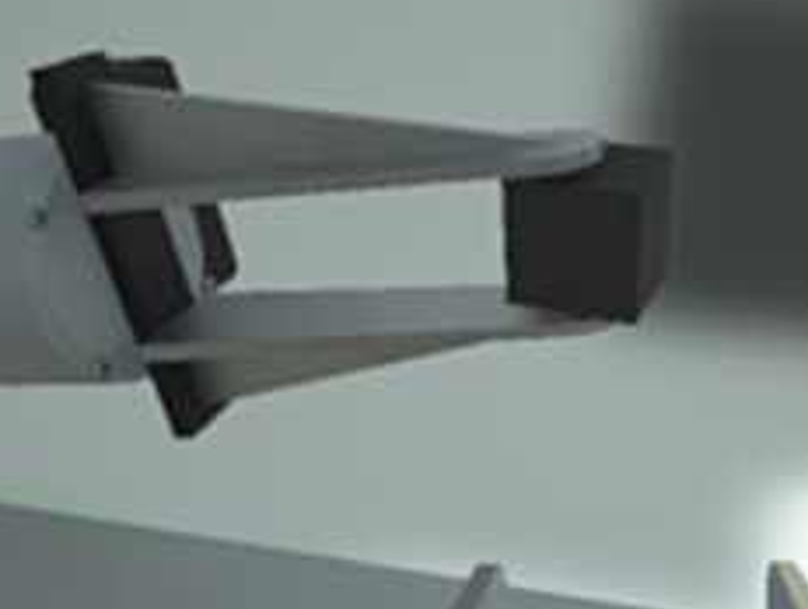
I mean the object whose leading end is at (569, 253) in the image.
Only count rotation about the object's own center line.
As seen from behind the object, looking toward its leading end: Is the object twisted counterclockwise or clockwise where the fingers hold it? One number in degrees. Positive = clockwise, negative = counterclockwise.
-10
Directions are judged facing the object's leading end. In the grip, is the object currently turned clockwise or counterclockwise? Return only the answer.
clockwise
